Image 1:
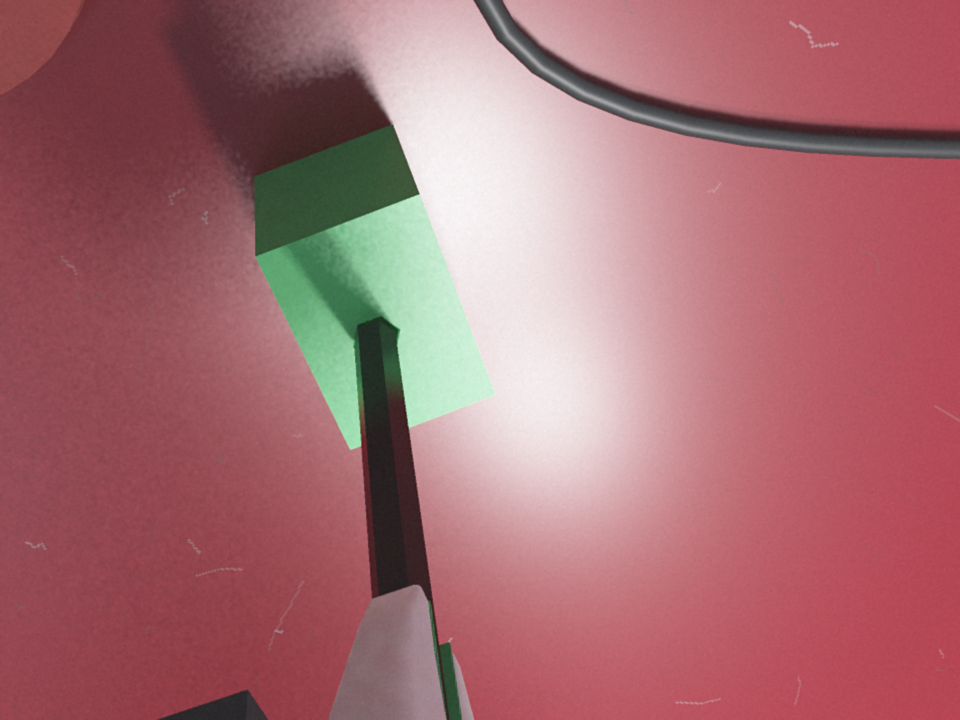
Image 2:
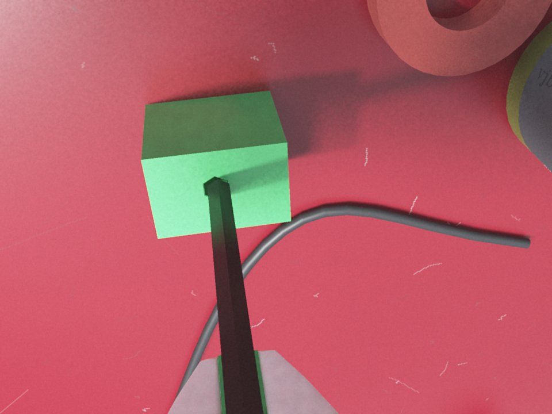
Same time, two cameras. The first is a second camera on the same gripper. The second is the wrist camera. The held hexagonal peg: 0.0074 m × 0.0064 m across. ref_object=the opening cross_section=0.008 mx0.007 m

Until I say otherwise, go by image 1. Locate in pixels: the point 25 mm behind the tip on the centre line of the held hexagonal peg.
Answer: (383, 425)

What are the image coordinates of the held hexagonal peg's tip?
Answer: (374, 339)

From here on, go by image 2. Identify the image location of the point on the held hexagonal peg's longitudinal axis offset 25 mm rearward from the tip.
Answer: (224, 239)

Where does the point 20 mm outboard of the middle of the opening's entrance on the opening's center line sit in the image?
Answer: (221, 229)

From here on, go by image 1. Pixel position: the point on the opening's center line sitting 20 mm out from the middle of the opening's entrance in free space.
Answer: (390, 401)

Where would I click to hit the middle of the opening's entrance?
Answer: (376, 338)

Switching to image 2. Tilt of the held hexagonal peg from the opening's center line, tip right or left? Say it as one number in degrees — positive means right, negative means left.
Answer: 0

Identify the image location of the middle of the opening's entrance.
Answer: (216, 188)

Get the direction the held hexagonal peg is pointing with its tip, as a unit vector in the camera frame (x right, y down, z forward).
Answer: [-0.14, -0.52, 0.84]

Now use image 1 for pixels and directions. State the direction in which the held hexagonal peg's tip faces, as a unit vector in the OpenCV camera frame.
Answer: [-0.14, -0.52, 0.84]

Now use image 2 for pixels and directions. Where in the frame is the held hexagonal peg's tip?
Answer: (218, 190)

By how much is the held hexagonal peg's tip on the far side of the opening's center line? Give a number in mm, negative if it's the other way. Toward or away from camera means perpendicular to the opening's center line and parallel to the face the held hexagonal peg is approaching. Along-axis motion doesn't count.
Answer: -0.2

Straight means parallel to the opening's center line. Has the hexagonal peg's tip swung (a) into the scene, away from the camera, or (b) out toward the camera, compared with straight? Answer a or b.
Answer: a

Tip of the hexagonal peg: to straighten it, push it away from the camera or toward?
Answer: Toward

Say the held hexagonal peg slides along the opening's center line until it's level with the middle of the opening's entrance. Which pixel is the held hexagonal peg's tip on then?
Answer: (218, 187)

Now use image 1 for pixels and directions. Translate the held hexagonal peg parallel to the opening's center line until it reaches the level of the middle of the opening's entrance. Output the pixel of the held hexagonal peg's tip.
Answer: (373, 335)

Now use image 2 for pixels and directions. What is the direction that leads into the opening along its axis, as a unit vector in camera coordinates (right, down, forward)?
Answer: [-0.14, -0.57, 0.81]

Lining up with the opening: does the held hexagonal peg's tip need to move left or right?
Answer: left

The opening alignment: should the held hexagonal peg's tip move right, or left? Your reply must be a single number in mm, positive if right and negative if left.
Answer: -0.7

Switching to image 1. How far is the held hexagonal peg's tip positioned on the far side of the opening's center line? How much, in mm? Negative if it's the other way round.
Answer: -0.7

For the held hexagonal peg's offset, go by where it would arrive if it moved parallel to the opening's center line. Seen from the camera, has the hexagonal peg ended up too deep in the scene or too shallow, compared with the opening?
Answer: Too shallow
